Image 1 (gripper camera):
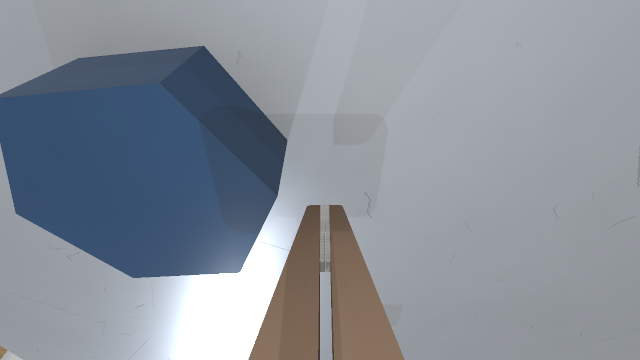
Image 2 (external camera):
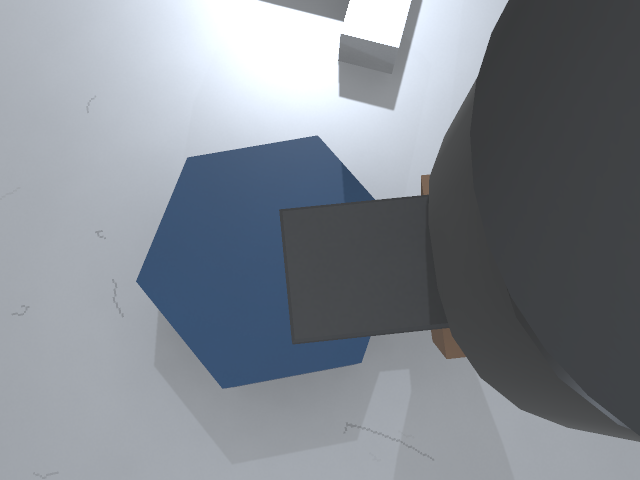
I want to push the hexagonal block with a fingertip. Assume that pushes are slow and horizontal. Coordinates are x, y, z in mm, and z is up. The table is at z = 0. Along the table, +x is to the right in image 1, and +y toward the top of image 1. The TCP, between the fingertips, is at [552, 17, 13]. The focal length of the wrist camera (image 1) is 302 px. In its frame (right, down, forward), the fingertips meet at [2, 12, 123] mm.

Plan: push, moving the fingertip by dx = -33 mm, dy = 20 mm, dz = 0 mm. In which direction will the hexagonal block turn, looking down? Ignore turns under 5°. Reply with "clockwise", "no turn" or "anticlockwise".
anticlockwise

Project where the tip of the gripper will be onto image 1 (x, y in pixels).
[236, 169]

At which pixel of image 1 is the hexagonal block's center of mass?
[165, 173]
